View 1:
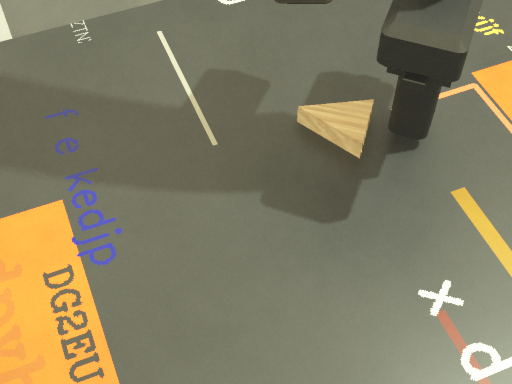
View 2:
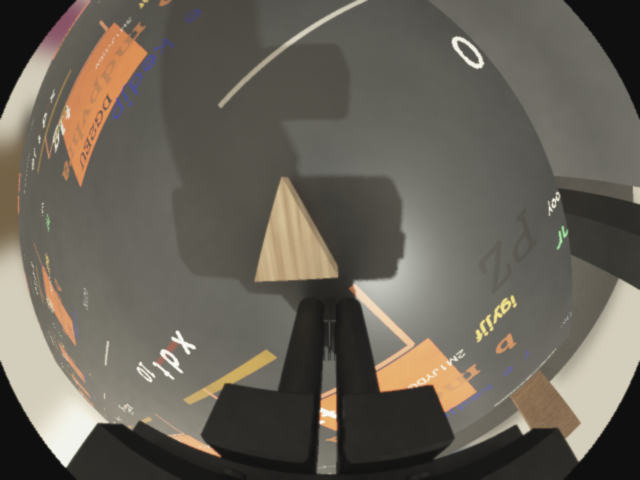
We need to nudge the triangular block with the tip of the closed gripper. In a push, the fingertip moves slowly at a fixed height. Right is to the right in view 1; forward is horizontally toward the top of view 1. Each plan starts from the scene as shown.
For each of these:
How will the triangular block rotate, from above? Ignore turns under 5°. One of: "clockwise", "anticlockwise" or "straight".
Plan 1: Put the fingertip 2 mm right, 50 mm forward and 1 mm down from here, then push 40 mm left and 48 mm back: clockwise
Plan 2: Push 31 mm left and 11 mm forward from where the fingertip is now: anticlockwise
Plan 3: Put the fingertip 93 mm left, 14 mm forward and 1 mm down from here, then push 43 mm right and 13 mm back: straight
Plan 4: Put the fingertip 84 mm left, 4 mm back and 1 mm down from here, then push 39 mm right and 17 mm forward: clockwise
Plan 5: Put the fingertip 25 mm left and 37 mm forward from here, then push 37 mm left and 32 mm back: anticlockwise
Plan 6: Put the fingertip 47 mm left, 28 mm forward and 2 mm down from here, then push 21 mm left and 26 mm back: anticlockwise
